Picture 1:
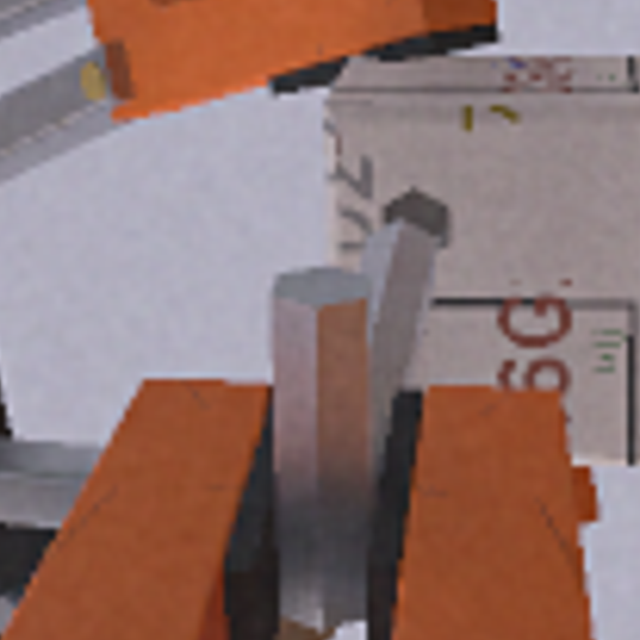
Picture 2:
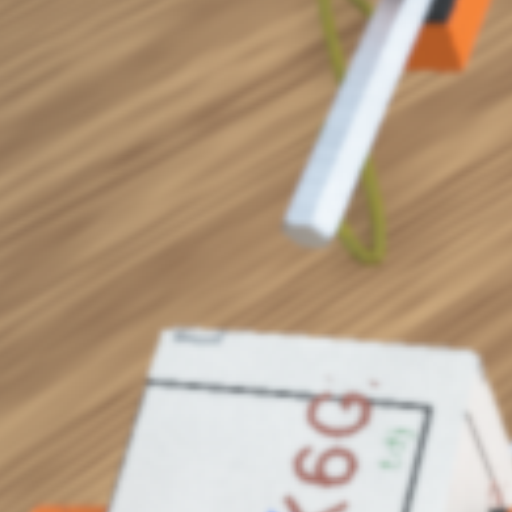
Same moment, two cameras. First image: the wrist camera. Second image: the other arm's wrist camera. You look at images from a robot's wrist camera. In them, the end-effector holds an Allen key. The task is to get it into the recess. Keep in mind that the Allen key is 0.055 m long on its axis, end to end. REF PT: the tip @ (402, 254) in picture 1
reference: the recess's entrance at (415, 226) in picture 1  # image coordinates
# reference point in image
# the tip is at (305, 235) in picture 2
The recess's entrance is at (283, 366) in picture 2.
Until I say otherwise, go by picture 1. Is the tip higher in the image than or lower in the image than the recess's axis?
higher
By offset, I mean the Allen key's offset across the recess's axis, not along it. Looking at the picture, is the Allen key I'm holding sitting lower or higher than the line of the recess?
higher
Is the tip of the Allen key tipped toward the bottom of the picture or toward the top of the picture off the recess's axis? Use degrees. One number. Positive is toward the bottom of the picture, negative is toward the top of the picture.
-6
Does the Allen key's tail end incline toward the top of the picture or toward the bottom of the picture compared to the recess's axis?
down
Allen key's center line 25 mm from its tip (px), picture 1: (371, 379)
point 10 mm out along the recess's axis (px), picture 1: (407, 255)
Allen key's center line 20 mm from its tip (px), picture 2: (362, 99)
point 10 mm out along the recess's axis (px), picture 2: (306, 288)
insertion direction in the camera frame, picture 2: [-0.20, 0.92, -0.32]
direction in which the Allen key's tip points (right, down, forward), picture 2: [-0.30, 0.91, -0.28]
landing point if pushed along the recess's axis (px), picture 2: (266, 366)
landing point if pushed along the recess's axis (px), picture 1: (417, 204)
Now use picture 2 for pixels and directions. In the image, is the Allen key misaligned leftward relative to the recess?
Yes
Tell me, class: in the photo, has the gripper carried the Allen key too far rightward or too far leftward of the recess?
It has carried it too far leftward.
